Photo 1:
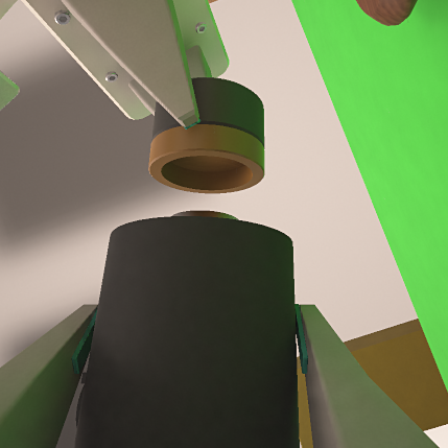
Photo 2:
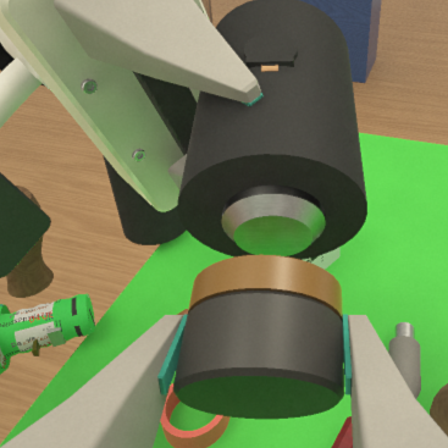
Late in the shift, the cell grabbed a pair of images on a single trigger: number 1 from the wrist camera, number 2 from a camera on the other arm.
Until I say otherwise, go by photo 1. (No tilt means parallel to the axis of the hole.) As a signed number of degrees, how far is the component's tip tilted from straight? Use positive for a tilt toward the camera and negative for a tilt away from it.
-2°

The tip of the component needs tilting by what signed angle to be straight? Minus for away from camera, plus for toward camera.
+2°

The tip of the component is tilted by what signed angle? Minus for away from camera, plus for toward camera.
-2°
